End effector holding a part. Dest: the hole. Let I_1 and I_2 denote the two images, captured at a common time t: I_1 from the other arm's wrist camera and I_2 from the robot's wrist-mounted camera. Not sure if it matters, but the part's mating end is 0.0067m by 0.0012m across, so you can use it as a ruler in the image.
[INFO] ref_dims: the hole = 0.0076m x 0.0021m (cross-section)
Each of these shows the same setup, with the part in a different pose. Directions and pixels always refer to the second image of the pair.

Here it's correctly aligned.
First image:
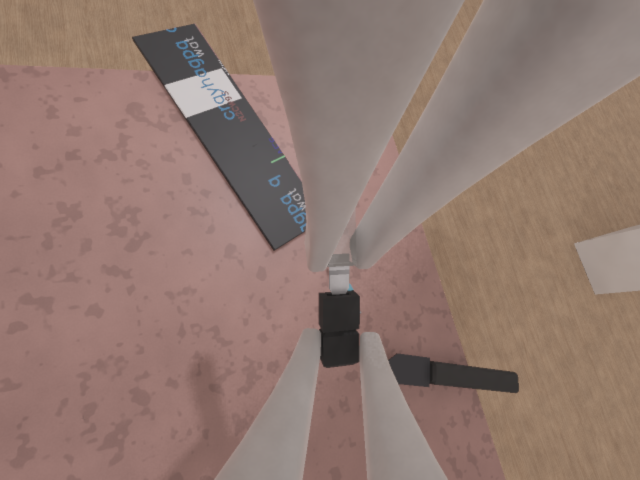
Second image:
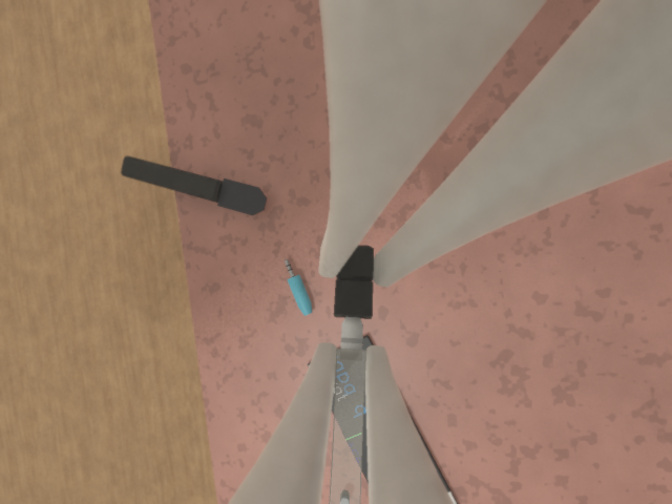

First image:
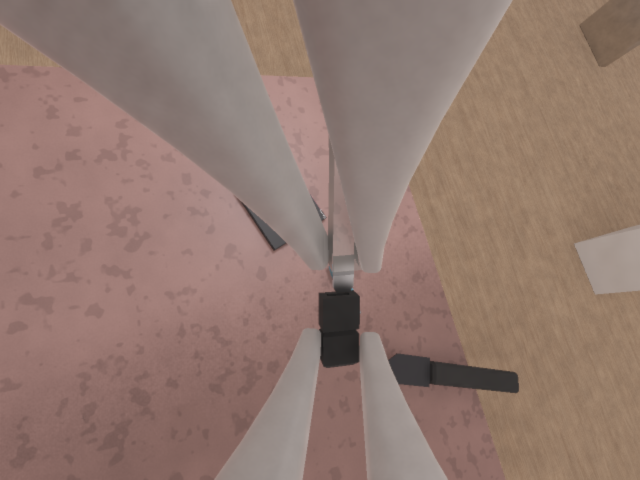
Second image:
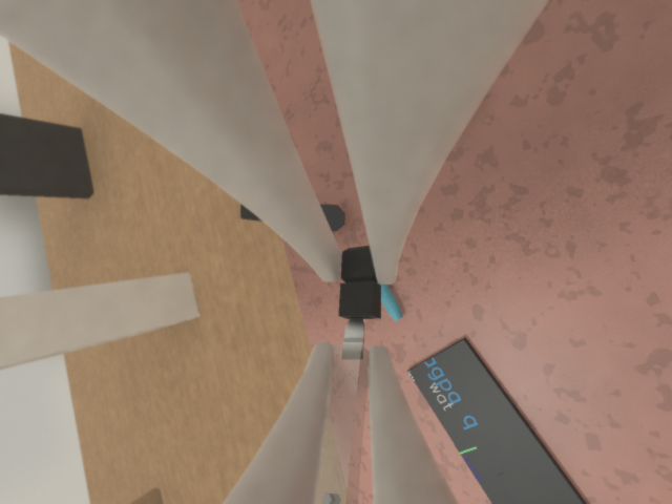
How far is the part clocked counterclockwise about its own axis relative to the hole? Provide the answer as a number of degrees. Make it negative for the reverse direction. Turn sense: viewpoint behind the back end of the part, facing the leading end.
-3.1
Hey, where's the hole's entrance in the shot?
(359, 317)
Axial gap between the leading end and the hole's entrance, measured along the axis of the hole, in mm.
0.4 mm

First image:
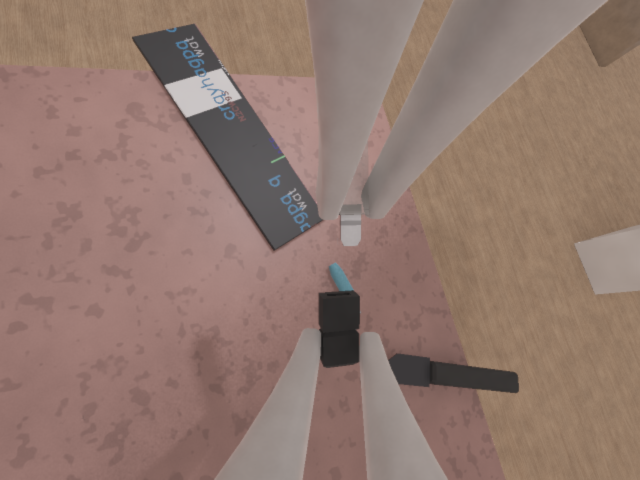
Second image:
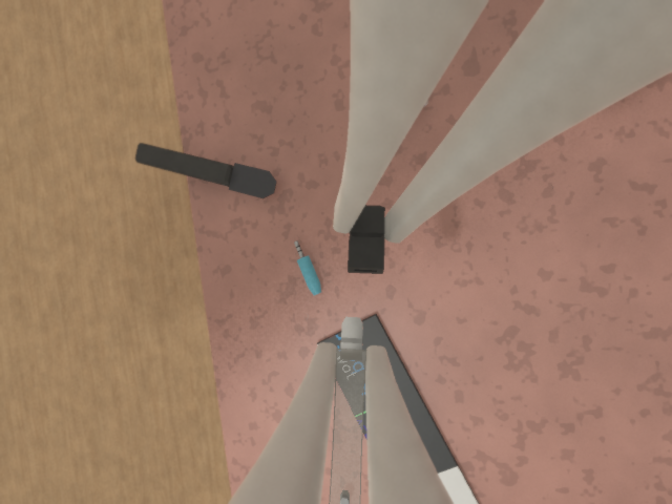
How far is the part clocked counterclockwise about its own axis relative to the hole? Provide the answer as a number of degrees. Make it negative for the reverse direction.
-0.8
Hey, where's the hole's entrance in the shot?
(365, 270)
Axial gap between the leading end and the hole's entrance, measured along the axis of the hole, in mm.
15.9 mm

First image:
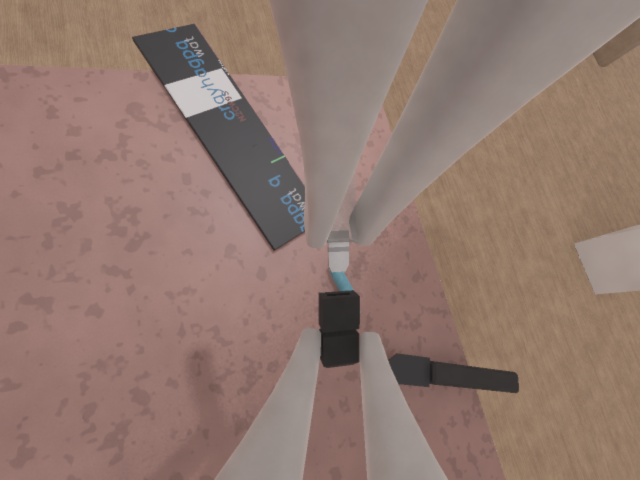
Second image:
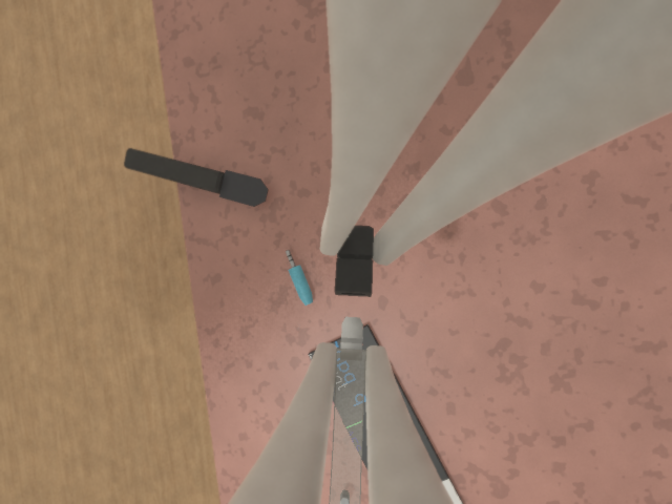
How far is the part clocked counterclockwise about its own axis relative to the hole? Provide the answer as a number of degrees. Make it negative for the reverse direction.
0.0
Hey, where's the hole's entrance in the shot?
(353, 294)
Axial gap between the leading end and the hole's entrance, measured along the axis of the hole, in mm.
7.6 mm

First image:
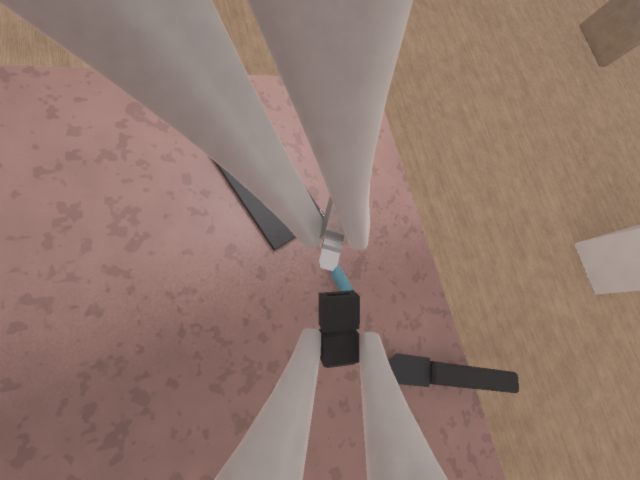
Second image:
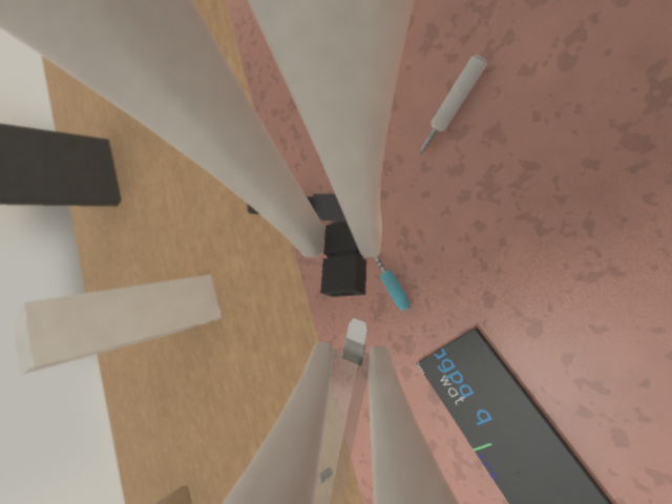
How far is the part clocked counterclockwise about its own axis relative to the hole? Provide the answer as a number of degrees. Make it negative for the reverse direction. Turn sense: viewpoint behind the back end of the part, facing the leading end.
0.3
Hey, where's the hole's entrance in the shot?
(342, 293)
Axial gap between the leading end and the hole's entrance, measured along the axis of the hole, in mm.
6.9 mm
